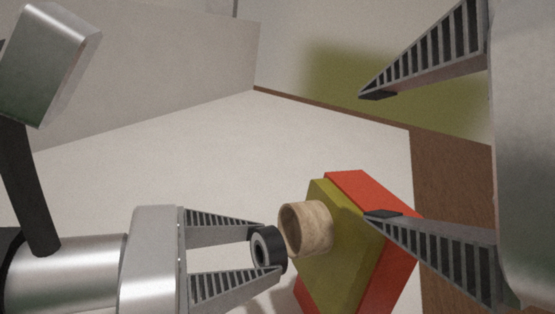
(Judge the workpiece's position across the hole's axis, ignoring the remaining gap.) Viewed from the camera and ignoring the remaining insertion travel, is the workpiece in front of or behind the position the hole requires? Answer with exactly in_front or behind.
behind
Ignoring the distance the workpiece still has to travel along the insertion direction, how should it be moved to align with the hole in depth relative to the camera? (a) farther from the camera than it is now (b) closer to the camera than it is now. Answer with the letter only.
b
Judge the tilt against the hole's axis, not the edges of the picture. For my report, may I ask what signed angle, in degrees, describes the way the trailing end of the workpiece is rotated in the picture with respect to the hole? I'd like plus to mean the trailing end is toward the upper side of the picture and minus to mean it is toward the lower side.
-3.9°
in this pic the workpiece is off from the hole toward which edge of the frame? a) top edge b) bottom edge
b
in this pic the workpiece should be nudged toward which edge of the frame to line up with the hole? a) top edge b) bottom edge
a
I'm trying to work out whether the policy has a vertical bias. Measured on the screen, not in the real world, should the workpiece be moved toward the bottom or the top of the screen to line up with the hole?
Top
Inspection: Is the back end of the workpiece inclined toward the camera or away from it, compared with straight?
The back end is inclined 2.6° toward the camera.
